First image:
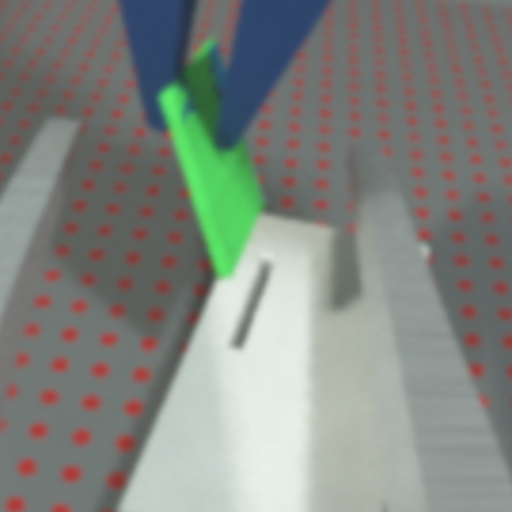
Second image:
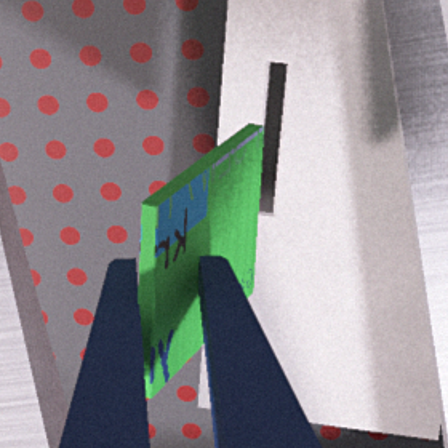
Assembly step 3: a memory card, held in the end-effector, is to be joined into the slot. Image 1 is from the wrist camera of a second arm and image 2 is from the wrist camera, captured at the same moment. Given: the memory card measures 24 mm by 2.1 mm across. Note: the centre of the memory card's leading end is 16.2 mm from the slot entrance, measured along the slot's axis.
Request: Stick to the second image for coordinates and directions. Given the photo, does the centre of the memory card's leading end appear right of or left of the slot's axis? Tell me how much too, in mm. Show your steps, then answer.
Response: Leading end at x=252, y=208, slot at x=271, y=140
Gap along the axis ≈ 16.2 mm
Pushed straight in, it lands at x=259, y=152
Its miss has a component of 10.6 px left
Scale that way ≈ 6.95 px/mm
Offset = 10.6 / 6.95 = 1.5 mm
=> left, 1.5 mm

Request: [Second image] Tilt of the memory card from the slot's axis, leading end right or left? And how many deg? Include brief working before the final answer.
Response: Leading end at x=252, y=208
30 mm back along its center line: x=153, y=296
If it were straight, that would be at x=235, y=340
The difference has a component of 86.4 px left
At about 8.86 px/mm, that's 86.4 / 8.86 = 9.8 mm
Its back end leans asin(9.8 / 30) = 19° that way, so its leading end points right
=> right, 19 deg

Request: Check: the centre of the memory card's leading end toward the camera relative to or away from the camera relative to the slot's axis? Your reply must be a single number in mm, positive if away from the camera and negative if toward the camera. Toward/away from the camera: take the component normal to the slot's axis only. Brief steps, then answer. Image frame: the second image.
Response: The second image: leading end at x=252, y=208, slot at x=271, y=140
The first image: leading end at x=243, y=239, slot at x=253, y=300
Let g be the gap along the axis, d the offset away from the second image's camera, and s the offset to the right in the second image
s ≈ -1.5 mm
In the second image it looks 9.3 mm out along the axis: 0.45 g + 0.89 d + 0.01 s = 9.3
In the first image it looks 10.1 mm out along the axis: 0.71 g - 0.69 d - 0.18 s = 10.1
Solving: g = 16.1 mm, d = 2.3 mm
=> 2.3

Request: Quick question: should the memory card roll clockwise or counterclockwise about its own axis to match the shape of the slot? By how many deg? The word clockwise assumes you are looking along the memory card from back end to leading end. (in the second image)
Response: clockwise, 3 deg

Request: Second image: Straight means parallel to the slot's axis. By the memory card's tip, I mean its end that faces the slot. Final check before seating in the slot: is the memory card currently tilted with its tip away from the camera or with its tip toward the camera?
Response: It is tilted with its tip 6° away from the camera.

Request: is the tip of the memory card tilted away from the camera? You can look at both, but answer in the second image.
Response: yes
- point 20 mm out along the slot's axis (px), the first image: x=257, y=216
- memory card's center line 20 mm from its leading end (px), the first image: x=211, y=134
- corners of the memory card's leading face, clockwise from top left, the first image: x=253, y=205, x=264, y=204, x=232, y=279, x=220, y=280
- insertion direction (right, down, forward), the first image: [-0.04, 0.80, 0.60]
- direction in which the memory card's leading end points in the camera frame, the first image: [0.25, 0.88, 0.42]
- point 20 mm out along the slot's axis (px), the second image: x=263, y=209
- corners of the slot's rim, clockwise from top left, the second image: x=269, y=62, x=287, y=64, x=273, y=214, x=255, y=212
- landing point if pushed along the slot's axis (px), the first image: x=241, y=306

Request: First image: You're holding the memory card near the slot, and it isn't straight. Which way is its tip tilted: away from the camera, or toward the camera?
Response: toward

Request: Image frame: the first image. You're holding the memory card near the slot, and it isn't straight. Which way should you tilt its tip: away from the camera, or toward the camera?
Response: away
